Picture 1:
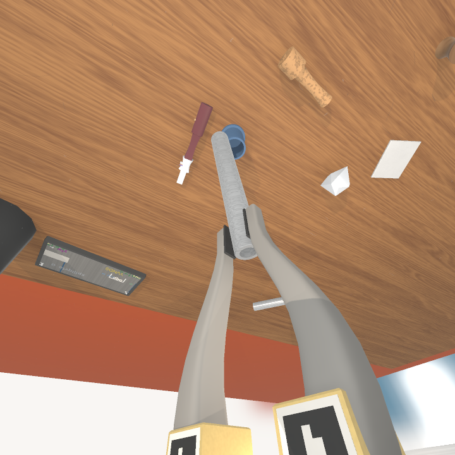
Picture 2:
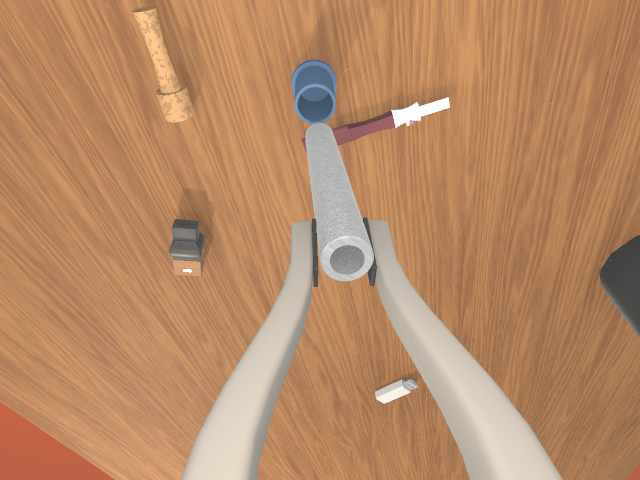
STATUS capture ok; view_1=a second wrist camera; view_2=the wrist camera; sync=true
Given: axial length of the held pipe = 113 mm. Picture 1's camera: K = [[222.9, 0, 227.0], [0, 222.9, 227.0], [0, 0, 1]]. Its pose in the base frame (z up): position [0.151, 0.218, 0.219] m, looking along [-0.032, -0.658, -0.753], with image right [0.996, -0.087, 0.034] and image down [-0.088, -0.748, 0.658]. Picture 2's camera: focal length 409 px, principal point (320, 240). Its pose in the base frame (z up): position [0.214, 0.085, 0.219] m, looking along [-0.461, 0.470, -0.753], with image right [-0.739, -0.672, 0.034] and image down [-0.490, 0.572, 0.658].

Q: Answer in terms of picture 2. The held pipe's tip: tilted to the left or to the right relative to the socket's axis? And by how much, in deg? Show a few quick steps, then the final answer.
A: Tip at (319, 136)
50 mm back along its center line: (327, 172)
If it were straight, that would be at (323, 194)
The difference has a component of 5.4 px to the right
At about 2.49 px/mm, that's 5.4 / 2.49 = 2.2 mm
Its rear end leans asin(2.2 / 50) = 3° that way, so its tip points to the left
=> 3° left
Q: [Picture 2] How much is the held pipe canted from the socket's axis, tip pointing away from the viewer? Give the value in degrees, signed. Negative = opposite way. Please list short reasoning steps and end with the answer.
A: If it were straight, the held pipe would be seen about 27° from end-on
It's seen about 16° from end-on
Its rear end leans 27 - 16 = 11° toward the viewer, so its tip points away from the viewer
=> +11
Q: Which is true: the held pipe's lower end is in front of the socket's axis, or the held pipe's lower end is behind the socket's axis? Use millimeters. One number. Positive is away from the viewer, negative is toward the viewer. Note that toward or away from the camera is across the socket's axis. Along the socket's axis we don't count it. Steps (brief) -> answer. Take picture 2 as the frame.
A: Picture 2: tip at (319, 136), socket at (315, 104)
Picture 1: tip at (219, 139), socket at (234, 148)
Let g be the gap along the axis, d the offset away from picture 2's camera, and s the offset to the right in picture 2
s ≈ 0.9 mm
In picture 2 it looks 15.3 mm out along the axis: 0.39 g + 0.92 d - 0.01 s = 15.3
In picture 1 it looks -9.2 mm out along the axis: 0.37 g - 0.7 d + 0.61 s = -9.2
Solving: g = 2.8 mm, d = 15.4 mm
=> +15.4
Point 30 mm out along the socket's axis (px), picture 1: (236, 164)
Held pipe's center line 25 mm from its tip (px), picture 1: (223, 156)
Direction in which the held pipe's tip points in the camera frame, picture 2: [-0.07, -0.50, 0.86]
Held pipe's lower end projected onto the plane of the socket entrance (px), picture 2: (319, 134)
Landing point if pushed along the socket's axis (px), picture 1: (219, 138)
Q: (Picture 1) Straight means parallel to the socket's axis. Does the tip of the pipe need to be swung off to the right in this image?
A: Yes.
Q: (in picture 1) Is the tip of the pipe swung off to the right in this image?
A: No.
